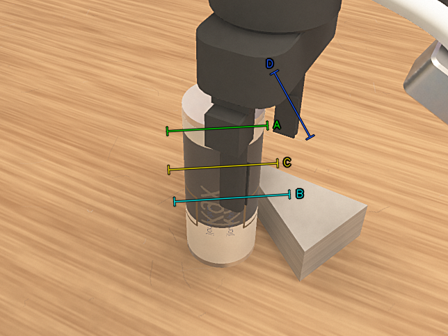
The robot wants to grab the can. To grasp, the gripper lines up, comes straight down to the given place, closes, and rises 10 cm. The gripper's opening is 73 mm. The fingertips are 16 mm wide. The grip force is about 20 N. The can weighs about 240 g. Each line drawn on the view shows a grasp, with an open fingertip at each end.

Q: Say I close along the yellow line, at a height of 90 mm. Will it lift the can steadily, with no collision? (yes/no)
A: yes
